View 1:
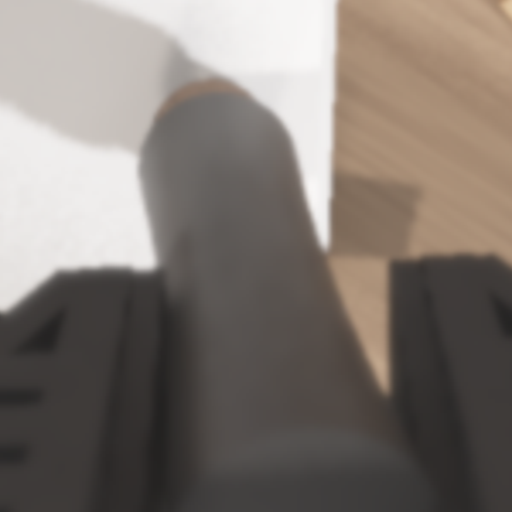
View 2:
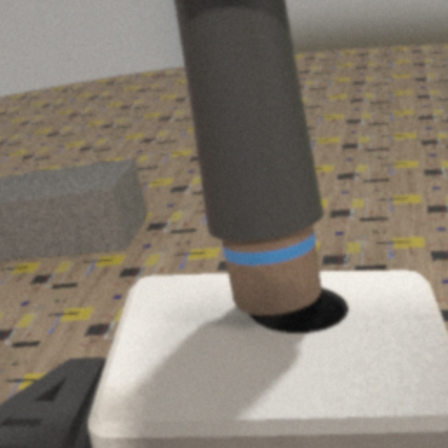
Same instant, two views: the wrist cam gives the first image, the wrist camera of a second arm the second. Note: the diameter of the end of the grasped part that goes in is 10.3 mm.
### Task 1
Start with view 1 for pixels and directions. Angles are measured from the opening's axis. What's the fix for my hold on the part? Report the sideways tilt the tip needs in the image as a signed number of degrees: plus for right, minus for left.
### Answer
5°
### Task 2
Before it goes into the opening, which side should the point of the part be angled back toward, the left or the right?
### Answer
It should be angled back toward the right.
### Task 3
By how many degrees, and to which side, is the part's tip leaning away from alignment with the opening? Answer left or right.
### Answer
5 degrees, left
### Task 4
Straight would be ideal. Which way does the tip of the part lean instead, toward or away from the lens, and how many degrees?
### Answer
Away from the lens, 8°
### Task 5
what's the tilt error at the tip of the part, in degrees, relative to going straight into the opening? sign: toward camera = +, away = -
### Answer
-8°
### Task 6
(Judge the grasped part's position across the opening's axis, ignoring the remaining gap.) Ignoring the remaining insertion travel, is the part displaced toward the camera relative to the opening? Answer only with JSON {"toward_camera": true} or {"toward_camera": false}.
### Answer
{"toward_camera": true}
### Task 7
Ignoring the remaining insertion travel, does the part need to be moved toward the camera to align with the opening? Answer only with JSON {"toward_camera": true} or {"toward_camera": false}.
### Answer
{"toward_camera": false}
